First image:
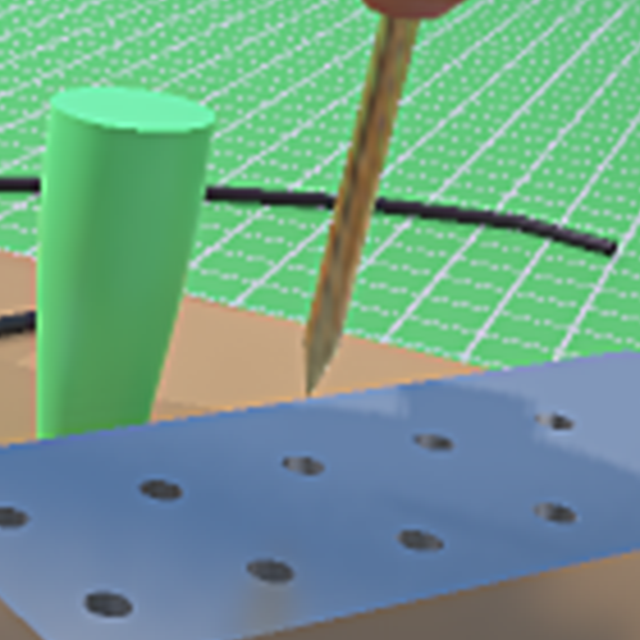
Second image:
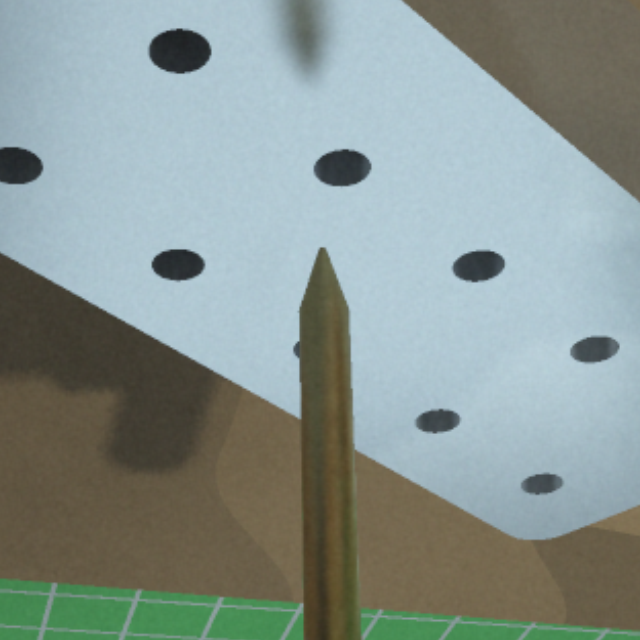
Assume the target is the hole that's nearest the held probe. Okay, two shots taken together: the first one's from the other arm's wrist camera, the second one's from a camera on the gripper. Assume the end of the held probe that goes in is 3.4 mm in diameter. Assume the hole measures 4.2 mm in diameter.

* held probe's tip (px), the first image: [308, 394]
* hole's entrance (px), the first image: [303, 465]
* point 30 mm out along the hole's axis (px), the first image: [365, 156]
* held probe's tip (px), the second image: [322, 249]
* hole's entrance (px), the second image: [342, 168]
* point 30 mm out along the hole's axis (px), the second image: [373, 545]
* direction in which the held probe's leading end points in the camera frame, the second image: [0.01, -0.81, 0.58]
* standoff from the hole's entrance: 8.0 mm
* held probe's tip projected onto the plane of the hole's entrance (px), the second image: [316, 161]
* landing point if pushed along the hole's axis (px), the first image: [293, 471]
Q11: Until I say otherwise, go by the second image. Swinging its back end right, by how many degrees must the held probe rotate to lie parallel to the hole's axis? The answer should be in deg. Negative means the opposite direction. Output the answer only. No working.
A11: 2.0
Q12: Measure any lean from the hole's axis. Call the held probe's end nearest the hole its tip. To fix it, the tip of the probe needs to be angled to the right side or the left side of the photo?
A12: It needs to be angled to the left side.
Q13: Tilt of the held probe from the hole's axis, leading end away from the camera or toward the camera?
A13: toward
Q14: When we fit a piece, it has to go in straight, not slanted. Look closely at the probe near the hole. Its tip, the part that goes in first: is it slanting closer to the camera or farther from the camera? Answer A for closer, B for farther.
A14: A
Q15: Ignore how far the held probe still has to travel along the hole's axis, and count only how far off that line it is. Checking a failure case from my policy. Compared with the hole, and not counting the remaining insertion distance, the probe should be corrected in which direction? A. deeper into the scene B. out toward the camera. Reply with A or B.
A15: A
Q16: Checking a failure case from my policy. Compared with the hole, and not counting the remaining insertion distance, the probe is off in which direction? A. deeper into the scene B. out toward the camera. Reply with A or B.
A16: B
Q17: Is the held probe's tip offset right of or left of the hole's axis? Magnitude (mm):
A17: left, 1.8 mm
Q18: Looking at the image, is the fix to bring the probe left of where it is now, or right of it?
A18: The fix is to bring it right.
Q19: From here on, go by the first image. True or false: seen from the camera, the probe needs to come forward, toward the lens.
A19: False
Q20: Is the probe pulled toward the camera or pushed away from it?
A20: pulled
